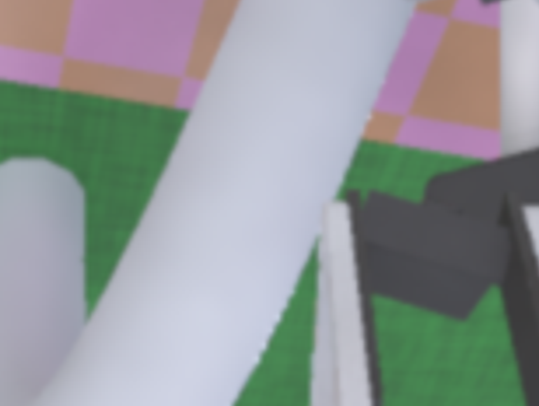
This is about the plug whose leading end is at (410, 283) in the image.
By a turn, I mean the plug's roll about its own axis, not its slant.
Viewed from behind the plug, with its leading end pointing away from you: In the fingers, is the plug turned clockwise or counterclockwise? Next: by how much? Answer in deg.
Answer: clockwise, 17°
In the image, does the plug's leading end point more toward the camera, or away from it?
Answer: away
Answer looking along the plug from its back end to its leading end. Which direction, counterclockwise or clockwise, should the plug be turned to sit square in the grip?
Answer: counterclockwise
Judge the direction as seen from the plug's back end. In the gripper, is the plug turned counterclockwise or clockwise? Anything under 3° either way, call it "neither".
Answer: clockwise
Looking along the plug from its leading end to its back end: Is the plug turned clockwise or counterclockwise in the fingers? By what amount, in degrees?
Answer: counterclockwise, 17°
